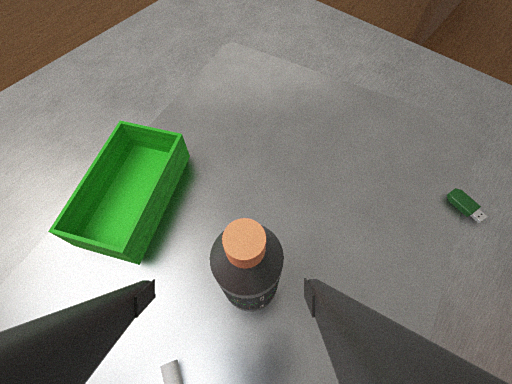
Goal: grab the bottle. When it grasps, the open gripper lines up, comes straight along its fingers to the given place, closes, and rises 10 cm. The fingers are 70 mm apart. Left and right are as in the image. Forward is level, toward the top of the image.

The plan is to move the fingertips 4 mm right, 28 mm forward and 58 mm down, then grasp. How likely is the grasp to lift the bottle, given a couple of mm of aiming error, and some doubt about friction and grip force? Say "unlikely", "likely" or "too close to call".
too close to call

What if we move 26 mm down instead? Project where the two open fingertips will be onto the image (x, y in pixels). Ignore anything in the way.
(170, 296) and (297, 295)
